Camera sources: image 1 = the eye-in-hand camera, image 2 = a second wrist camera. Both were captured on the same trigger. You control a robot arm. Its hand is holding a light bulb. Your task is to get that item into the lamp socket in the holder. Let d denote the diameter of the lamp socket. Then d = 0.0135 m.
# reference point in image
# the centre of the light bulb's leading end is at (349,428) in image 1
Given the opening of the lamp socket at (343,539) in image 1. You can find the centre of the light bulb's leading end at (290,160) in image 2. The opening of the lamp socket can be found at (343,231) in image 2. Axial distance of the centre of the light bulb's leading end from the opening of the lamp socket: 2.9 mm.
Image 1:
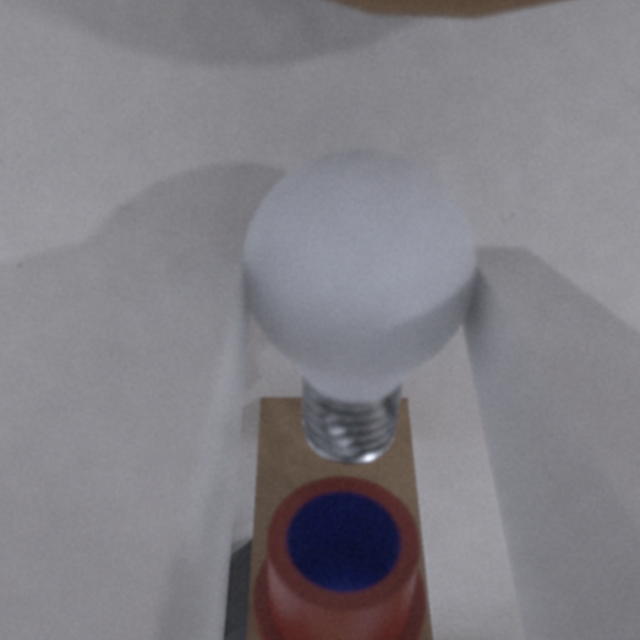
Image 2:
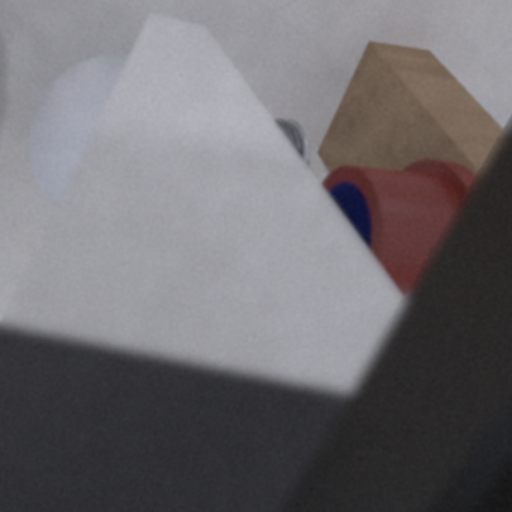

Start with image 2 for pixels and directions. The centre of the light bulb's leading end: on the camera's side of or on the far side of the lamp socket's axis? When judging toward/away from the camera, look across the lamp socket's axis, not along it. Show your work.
Image 2: leading end at (290,160), lamp socket at (343,231)
Image 1: leading end at (349,428), lamp socket at (343,539)
Let g be the gap along the axis, d the offset away from image 2's camera, and s the offset downward in image 2
s ≈ -9.3 mm
In image 2 it looks 7.9 mm out along the axis: 0.84 g + 0.54 d + 0.02 s = 7.9
In image 1 it looks -0.2 mm across the axis (right is positive): -0.67 d - 0.74 s = -0.2
Solving: g = 2.8 mm, d = 10.6 mm
So: Far side

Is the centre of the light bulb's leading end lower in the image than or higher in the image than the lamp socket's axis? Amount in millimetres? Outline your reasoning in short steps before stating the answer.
Leading end at (290,160), lamp socket at (343,231)
Gap along the axis ≈ 2.9 mm
Pushed straight in, it lands at (307,162)
Its miss has a component of 66.0 px up in the image
Scale that way ≈ 7.12 px/mm
Offset = 66.0 / 7.12 = 9.3 mm
So: 9.3 mm higher
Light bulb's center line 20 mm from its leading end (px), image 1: (356,312)
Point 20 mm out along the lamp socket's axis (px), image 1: (350,431)
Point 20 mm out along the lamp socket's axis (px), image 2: (206,221)
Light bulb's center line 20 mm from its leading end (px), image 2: (162,147)
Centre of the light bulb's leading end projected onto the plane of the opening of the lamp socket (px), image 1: (348,443)

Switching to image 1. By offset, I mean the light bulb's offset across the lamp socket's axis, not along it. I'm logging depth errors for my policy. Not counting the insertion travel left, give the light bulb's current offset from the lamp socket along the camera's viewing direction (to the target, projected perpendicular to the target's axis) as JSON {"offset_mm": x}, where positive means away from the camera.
{"offset_mm": 14.1}

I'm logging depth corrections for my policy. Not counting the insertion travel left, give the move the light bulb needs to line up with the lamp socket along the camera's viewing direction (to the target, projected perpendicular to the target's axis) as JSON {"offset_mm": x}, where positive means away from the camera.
{"offset_mm": -14.1}
